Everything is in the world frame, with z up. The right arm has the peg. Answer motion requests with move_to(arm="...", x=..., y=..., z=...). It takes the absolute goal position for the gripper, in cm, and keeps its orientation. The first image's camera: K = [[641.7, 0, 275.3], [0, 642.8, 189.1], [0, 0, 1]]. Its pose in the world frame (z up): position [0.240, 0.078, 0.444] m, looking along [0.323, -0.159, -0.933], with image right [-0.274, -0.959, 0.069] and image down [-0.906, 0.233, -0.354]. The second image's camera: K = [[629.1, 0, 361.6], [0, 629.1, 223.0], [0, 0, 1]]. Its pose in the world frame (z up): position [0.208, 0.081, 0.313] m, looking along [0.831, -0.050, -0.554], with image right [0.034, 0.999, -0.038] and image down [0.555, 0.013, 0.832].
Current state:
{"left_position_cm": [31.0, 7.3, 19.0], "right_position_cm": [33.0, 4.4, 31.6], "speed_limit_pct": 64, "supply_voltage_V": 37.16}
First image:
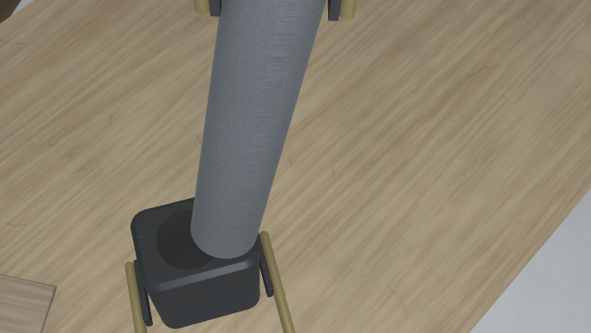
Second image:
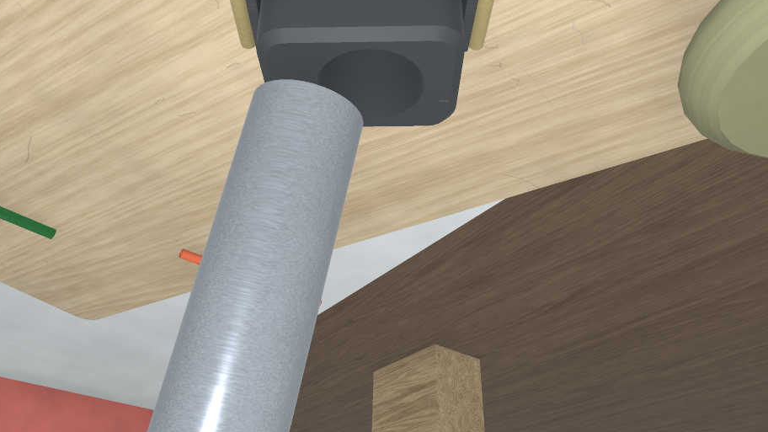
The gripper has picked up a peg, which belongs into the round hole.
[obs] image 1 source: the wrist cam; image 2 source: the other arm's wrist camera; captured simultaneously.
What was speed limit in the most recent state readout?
64%

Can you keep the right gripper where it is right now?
move_to(arm="right", x=33.0, y=4.4, z=31.6)
